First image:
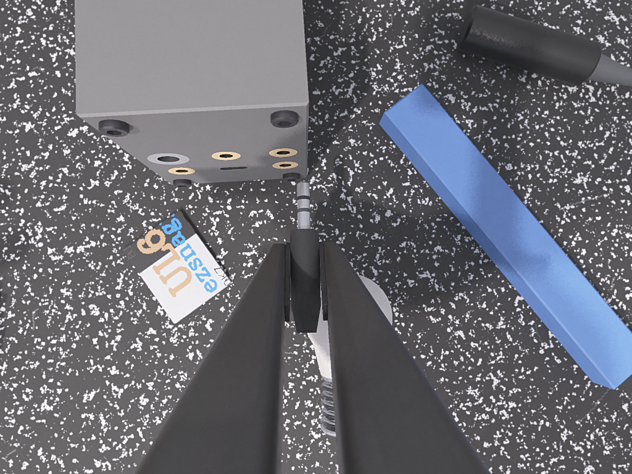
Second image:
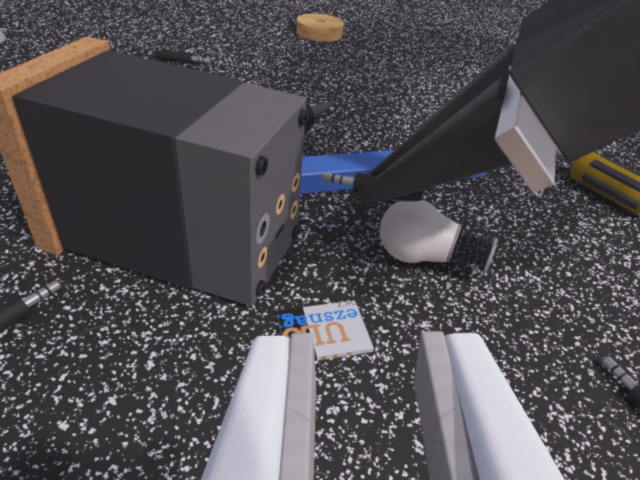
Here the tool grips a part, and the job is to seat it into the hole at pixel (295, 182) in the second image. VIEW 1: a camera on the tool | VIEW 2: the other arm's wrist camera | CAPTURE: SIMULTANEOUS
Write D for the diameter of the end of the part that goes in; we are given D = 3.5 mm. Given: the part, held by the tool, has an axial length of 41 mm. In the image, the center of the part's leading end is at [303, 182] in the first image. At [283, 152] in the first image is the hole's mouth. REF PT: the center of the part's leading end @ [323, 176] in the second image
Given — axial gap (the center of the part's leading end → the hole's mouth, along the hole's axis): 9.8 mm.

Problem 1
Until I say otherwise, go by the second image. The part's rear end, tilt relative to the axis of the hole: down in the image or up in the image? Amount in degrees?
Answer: 3.8° up
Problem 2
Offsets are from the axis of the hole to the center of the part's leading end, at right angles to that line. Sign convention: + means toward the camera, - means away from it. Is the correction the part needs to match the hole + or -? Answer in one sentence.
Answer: The correction is +.
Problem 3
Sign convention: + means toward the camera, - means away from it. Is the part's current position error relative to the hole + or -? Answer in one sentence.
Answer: The error is -.
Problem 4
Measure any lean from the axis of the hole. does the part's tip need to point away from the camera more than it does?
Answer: no
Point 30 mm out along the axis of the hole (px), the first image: [289, 257]
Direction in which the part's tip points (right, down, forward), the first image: [-0.03, -0.98, 0.20]
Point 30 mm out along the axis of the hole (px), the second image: [366, 201]
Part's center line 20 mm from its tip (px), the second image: [370, 185]
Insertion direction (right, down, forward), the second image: [-0.95, -0.27, 0.18]
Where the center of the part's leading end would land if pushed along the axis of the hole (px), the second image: [300, 170]
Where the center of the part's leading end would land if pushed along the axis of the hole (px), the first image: [300, 148]
